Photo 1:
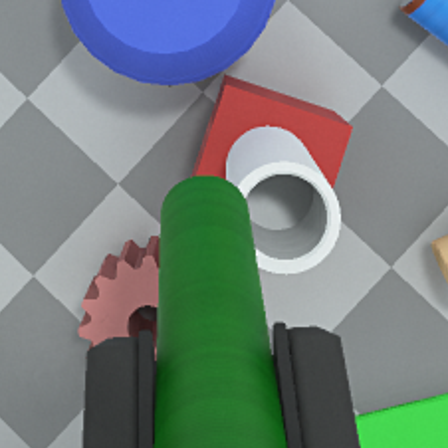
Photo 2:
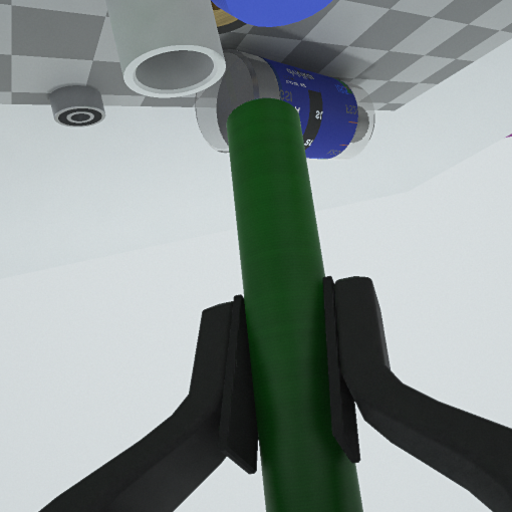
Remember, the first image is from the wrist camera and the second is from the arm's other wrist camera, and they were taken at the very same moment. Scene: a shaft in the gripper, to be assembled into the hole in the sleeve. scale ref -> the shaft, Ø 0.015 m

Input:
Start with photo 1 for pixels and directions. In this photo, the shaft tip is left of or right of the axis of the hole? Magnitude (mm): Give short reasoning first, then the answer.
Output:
Tip at (204, 212), hole at (284, 217)
Gap along the axis ≈ 12.9 mm
Pushed straight in, it lands at (205, 196)
Its miss has a component of 79.0 px left
Scale that way ≈ 5.44 px/mm
Offset = 79.0 / 5.44 = 14.5 mm
Answer: 14.5 mm left

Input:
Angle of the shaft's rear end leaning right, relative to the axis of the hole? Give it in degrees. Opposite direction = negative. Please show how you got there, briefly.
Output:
Tip at (204, 212)
30 mm back along its center line: (212, 325)
If it were straight, that would be at (201, 263)
The difference has a component of 10.1 px right
At about 7.32 px/mm, that's 10.1 / 7.32 = 1.4 mm
Its rear end leans asin(1.4 / 30) = 3° that way, so its tip points left
Answer: +3

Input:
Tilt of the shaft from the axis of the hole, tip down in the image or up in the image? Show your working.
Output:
Tip at (204, 212)
30 mm back along its center line: (212, 325)
If it were straight, that would be at (201, 263)
The difference has a component of 65.0 px down in the image
At about 7.41 px/mm, that's 65.0 / 7.41 = 8.8 mm
Its rear end leans asin(8.8 / 30) = 17° that way, so its tip points up in the image
Answer: Up

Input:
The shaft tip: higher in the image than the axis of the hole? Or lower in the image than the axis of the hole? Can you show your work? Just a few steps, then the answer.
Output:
Tip at (204, 212), hole at (284, 217)
Gap along the axis ≈ 12.9 mm
Pushed straight in, it lands at (205, 196)
Its miss has a component of 19.9 px up in the image
Scale that way ≈ 5.48 px/mm
Offset = 19.9 / 5.48 = 3.6 mm
Answer: Higher
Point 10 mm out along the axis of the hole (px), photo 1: (289, 231)
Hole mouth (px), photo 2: (176, 74)
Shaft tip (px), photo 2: (262, 120)
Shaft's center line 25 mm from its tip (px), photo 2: (277, 232)
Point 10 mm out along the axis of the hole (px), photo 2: (187, 121)
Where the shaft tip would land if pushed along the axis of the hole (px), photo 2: (248, 59)
